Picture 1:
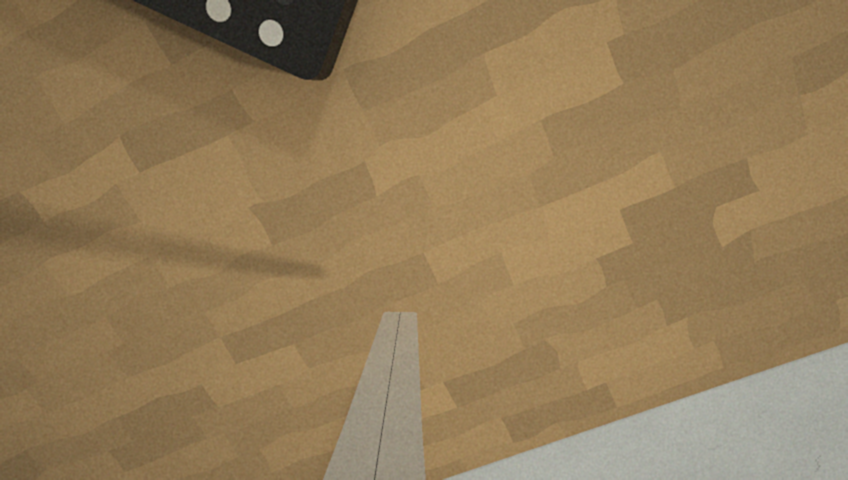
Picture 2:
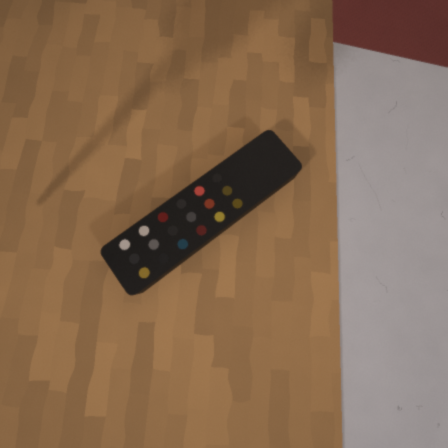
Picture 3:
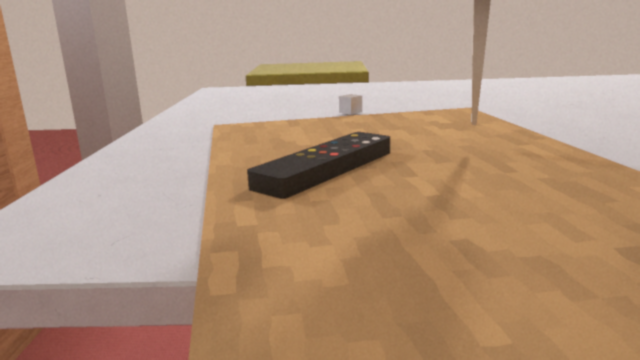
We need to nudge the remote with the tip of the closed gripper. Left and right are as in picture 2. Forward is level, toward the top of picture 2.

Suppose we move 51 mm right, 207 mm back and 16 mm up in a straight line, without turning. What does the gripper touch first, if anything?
Nothing
